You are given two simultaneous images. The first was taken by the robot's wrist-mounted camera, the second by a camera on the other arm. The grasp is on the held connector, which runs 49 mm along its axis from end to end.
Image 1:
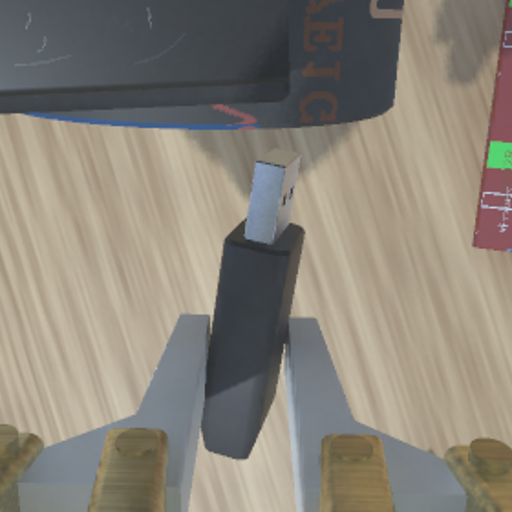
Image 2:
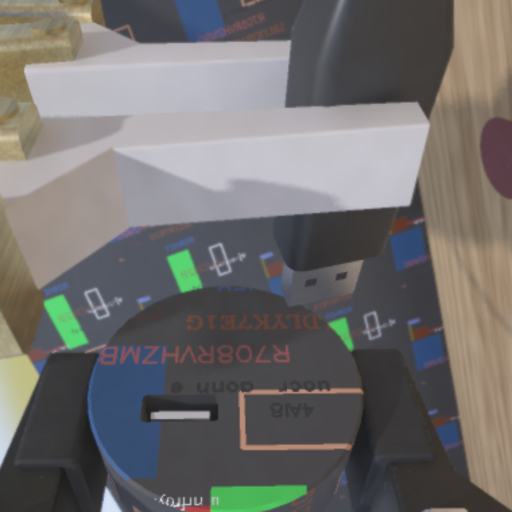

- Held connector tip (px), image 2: (316, 290)
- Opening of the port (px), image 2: (180, 407)
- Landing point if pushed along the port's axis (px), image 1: (282, 86)
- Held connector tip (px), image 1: (279, 156)
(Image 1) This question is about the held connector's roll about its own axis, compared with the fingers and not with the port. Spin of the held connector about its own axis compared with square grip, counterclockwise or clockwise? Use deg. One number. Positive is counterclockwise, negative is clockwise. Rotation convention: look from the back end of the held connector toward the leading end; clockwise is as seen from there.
14
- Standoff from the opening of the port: 10.2 mm
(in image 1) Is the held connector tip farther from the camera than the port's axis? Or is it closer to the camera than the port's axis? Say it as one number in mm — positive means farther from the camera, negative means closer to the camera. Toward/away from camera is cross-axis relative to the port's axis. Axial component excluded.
22.6
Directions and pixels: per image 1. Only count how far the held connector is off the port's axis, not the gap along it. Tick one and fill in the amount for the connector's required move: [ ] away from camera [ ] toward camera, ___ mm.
Toward camera, 22.6 mm
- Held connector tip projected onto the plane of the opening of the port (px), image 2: (310, 329)
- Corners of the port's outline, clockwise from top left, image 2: (143, 395), (218, 394), (218, 421), (139, 422)
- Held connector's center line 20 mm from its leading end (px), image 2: (335, 203)
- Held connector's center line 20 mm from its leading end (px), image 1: (259, 279)
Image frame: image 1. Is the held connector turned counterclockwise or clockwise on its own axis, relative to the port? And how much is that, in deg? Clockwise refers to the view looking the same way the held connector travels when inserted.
14° counterclockwise
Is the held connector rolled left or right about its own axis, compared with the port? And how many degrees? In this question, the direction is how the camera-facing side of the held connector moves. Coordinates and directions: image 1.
14° left
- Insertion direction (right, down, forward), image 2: [-0.01, 0.69, 0.73]
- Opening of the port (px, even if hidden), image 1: (136, 104)
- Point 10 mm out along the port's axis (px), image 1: (139, 192)
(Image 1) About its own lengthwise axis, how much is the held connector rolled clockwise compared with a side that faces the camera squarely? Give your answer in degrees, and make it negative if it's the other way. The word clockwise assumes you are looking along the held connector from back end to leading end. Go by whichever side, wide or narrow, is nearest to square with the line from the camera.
-10
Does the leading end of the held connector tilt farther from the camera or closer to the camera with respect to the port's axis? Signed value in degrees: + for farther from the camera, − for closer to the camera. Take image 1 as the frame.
0
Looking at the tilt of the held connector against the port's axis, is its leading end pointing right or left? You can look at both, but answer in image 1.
Right
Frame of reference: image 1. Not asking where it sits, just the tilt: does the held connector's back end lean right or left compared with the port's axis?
Left
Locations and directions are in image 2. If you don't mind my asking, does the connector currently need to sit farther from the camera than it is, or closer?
closer
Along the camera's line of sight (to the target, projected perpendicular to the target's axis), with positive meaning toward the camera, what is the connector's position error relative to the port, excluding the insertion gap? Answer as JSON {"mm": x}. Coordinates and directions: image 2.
{"mm": -18.6}
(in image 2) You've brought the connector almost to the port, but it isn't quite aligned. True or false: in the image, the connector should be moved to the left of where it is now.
True
